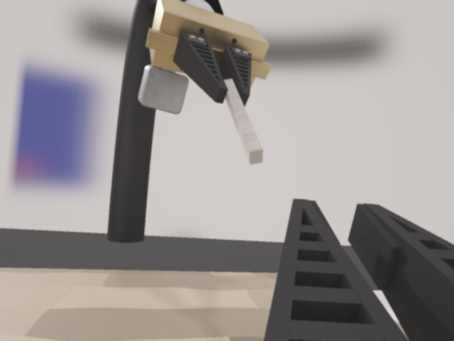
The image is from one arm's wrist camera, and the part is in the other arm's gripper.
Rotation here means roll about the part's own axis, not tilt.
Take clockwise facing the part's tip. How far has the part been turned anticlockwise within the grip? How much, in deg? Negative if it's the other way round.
+26
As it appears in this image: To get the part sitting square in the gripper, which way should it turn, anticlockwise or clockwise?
Clockwise
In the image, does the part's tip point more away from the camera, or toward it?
Toward
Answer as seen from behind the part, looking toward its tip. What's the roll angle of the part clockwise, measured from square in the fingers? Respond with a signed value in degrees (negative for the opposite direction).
+26
